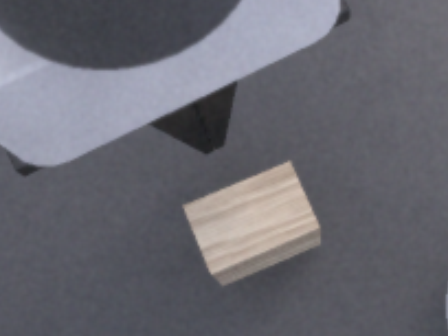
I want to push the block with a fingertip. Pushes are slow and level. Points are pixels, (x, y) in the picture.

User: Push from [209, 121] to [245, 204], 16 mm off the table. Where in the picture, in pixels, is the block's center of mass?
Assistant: [255, 226]

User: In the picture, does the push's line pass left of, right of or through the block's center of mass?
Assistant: Through it

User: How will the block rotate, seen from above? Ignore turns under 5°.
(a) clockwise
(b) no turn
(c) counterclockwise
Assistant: b
